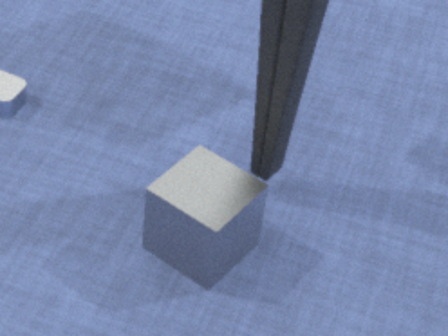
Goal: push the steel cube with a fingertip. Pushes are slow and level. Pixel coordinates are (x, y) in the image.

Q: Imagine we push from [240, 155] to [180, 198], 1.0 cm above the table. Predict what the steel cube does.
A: It slides, and turns counterclockwise by about 30° (seen from above).
